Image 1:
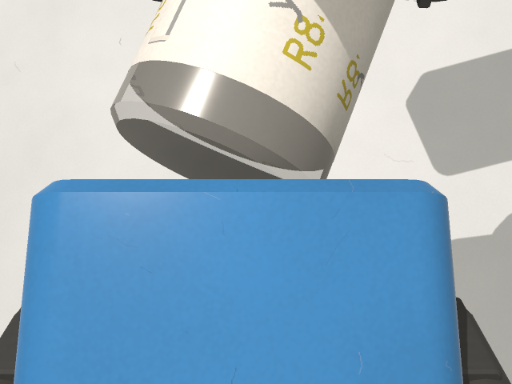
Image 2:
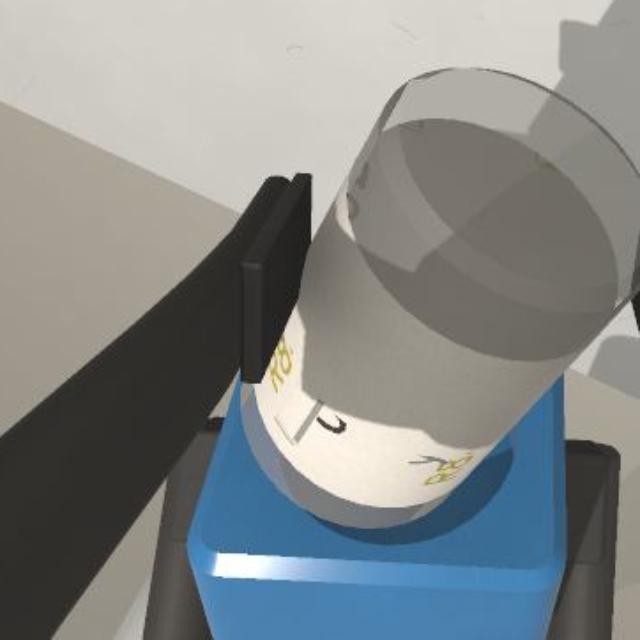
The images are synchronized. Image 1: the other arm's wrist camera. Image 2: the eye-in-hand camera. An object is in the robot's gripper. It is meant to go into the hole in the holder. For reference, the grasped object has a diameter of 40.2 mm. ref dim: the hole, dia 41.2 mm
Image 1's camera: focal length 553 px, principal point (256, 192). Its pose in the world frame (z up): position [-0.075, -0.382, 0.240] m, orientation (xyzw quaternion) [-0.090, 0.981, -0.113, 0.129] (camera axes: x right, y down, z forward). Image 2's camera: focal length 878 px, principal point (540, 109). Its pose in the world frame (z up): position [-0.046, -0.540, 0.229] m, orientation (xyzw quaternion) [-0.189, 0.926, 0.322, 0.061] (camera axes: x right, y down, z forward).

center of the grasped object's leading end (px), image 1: (210, 168)
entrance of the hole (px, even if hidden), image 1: (247, 212)
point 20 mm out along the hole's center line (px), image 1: (247, 109)
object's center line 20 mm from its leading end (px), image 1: (251, 72)
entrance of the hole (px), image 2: (400, 426)
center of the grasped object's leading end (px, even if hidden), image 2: (359, 410)
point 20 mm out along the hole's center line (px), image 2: (401, 356)
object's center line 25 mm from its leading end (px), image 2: (418, 328)
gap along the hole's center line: 0.77 cm
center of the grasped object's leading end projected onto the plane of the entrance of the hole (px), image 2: (360, 435)
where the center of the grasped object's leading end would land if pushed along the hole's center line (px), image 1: (209, 210)
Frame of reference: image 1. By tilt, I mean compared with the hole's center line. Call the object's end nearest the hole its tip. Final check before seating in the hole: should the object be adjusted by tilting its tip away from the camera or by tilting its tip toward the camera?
It should be adjusted by tilting its tip 1.8° toward the camera.
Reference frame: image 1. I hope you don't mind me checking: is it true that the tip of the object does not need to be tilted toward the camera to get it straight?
No
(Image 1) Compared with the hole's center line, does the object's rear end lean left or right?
right
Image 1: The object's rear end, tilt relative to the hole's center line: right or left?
right
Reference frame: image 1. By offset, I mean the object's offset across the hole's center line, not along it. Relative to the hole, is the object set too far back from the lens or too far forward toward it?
Too far forward toward the lens, 1.9 mm.
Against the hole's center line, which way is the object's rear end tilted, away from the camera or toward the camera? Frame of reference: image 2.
toward
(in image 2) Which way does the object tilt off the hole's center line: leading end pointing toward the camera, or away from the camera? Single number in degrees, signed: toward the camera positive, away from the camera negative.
-4.0
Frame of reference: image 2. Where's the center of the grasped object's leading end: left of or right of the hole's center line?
left
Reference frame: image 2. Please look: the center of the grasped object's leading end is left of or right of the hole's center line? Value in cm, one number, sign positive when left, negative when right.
0.68
